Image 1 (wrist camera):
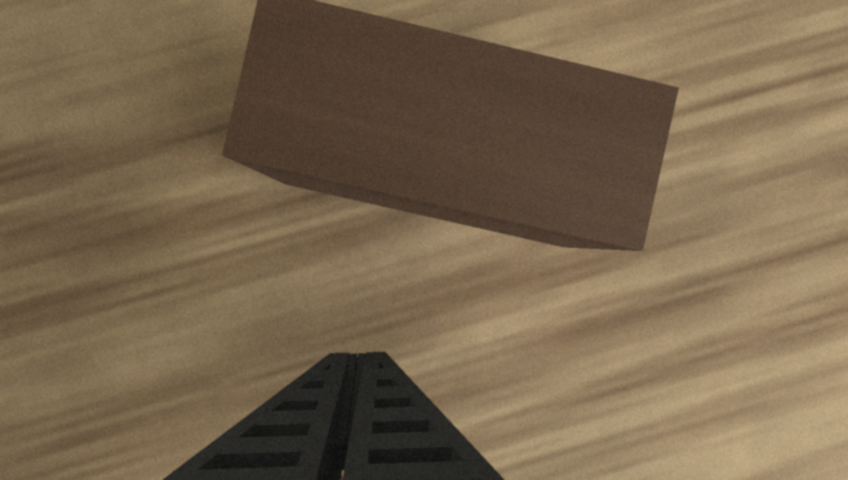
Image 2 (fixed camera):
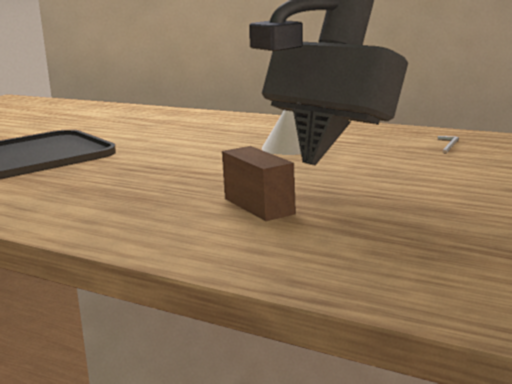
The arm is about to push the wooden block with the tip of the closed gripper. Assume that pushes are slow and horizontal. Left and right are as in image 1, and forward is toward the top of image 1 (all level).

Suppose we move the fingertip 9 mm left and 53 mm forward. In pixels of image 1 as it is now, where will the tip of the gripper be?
(319, 128)

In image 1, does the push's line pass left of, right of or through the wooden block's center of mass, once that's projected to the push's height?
Left of it

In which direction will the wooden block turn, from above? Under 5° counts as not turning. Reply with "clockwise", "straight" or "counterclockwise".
clockwise
